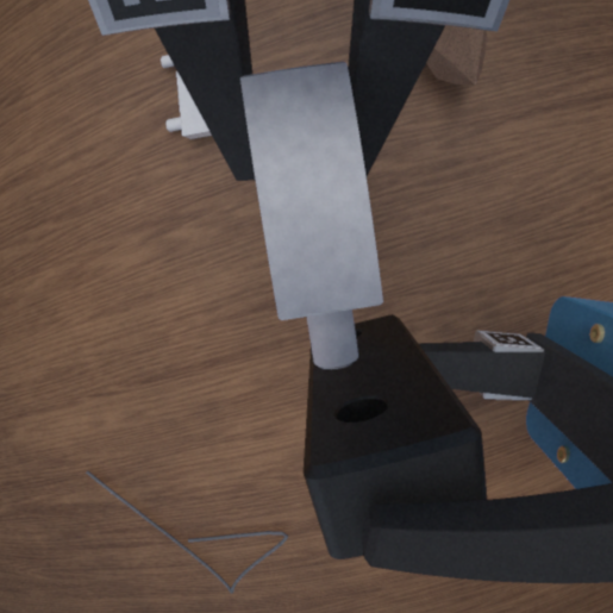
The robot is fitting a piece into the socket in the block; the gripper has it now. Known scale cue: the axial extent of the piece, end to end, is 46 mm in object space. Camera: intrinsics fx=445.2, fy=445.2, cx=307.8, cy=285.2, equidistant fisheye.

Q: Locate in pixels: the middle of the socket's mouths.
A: (351, 363)
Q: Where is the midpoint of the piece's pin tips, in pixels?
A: (329, 329)
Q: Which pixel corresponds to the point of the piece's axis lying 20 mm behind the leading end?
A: (314, 235)
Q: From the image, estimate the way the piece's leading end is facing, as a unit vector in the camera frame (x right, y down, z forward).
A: [0.15, 0.97, 0.17]
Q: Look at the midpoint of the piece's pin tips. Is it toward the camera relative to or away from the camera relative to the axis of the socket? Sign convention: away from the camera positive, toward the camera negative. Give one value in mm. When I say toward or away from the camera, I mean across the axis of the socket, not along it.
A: 8.8
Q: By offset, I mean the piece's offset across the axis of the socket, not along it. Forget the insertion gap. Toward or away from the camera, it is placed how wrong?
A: Too far away from the camera
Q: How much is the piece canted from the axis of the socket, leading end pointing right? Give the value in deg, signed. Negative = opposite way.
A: -5
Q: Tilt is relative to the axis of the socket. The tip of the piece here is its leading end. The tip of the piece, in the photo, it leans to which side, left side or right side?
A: left
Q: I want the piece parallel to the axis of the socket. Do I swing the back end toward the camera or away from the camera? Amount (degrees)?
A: 1 degree away
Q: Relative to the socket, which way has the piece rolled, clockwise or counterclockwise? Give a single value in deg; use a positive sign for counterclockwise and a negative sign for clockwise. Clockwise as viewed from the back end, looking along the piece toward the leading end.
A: 2
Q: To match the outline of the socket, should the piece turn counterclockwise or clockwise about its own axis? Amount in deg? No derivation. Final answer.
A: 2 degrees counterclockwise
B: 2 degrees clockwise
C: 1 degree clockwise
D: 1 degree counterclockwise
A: B
